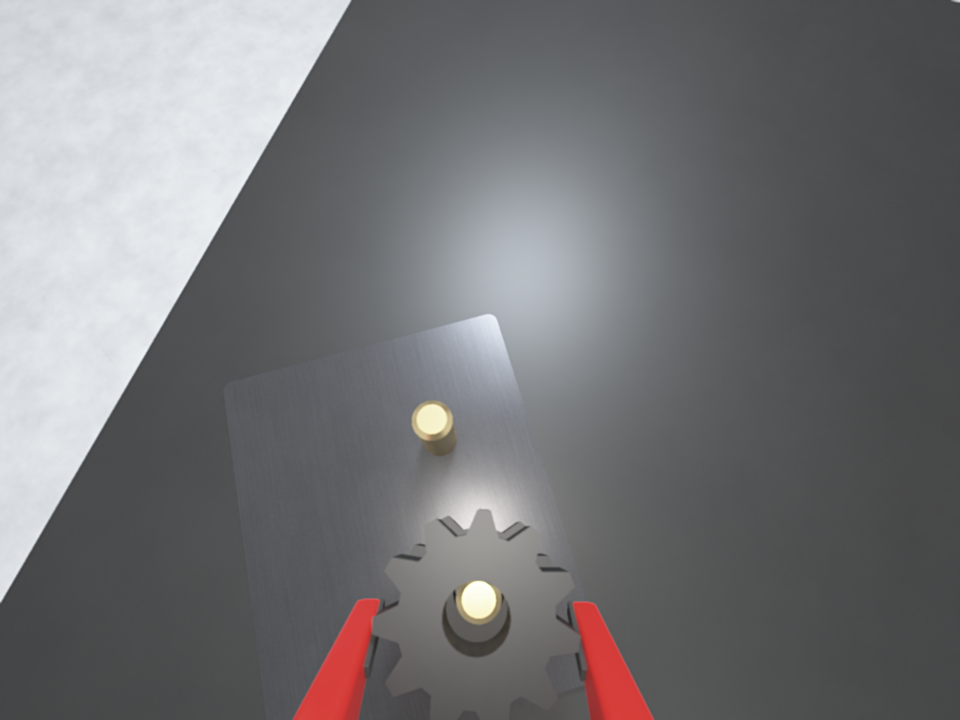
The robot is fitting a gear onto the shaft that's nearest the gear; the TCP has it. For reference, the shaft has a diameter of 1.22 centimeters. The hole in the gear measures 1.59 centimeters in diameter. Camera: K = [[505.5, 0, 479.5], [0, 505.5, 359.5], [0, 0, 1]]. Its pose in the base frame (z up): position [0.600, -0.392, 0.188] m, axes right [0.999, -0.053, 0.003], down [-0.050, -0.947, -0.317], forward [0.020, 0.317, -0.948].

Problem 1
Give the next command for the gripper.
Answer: Shift the gear 1.6 mm up in the image. Then push it straight on.
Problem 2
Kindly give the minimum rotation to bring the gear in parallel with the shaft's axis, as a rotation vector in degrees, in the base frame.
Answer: [0, 0, 0]
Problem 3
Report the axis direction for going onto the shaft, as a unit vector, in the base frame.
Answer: [0.00, 0.00, -1.00]
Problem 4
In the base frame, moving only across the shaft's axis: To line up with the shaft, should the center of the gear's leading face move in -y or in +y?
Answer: +y
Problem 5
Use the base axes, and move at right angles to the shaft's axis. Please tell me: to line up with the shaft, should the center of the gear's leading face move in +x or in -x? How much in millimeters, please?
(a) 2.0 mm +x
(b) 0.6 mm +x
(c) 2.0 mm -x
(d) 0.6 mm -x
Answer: b
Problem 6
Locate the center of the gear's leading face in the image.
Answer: (476, 607)
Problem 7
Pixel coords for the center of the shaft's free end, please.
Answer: (478, 599)
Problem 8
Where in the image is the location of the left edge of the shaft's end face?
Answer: (462, 599)
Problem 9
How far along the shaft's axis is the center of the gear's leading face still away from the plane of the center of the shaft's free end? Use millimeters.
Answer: Unclear when looking along the axis: probably 0 to 6 mm. A side view would settle it.
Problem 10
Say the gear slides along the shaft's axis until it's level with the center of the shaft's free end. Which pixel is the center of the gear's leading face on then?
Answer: (476, 606)
